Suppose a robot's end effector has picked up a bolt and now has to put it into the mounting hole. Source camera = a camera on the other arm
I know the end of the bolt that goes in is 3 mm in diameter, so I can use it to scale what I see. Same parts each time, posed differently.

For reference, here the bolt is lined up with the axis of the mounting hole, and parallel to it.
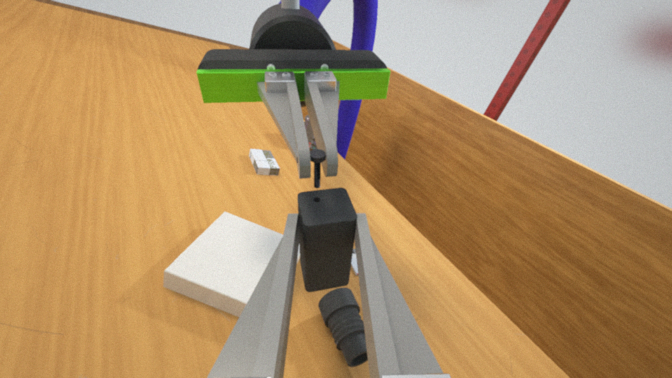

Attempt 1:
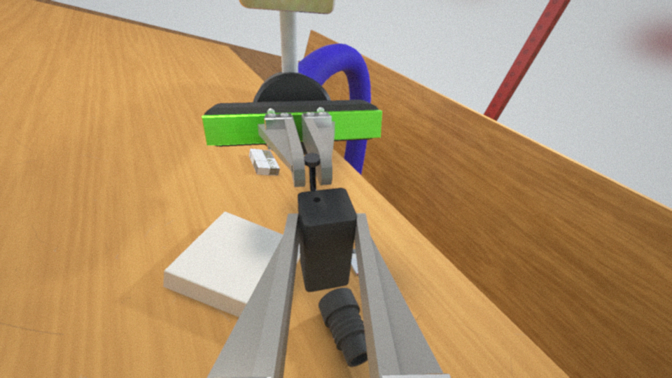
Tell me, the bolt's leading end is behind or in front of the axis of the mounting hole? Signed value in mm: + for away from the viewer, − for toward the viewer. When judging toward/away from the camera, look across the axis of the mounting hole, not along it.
-2

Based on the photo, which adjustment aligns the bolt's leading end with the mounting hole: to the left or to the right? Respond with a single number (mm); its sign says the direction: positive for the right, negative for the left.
2

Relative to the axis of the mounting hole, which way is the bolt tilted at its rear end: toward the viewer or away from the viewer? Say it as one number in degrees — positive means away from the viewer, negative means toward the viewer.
-2

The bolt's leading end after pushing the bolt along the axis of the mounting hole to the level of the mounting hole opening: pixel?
(313, 201)

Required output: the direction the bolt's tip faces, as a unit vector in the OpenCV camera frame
[-0.02, 0.76, 0.65]
